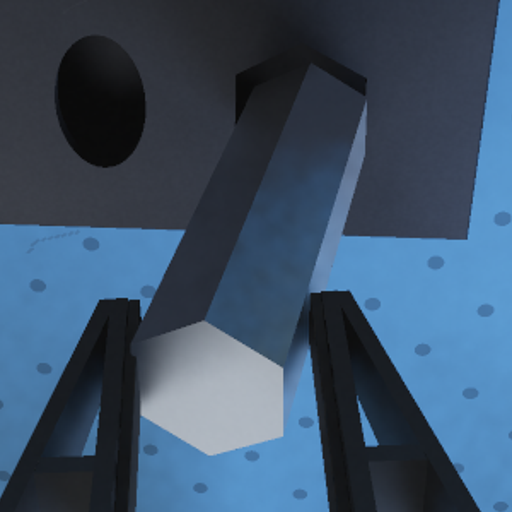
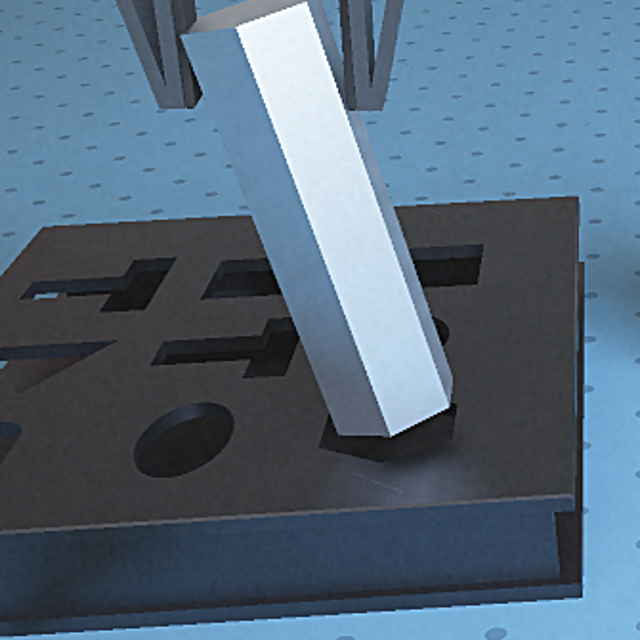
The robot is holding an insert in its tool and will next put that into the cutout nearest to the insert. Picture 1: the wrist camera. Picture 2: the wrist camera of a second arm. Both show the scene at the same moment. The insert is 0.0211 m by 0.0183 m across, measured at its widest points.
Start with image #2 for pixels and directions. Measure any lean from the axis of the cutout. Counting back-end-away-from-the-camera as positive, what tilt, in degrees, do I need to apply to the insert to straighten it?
-3 degrees

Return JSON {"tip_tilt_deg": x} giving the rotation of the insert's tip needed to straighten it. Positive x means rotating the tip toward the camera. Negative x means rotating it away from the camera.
{"tip_tilt_deg": -3}

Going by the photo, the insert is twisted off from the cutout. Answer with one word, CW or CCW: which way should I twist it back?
CW

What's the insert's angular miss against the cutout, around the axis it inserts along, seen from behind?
2 degrees counterclockwise

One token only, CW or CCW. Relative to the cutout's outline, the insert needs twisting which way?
CW

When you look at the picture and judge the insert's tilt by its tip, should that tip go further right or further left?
The tip should go further left.

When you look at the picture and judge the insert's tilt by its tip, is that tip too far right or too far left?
The tip is too far right.

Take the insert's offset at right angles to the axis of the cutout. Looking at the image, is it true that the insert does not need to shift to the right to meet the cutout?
Yes

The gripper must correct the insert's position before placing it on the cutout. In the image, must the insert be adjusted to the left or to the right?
To the left

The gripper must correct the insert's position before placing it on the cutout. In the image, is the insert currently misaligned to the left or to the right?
To the right
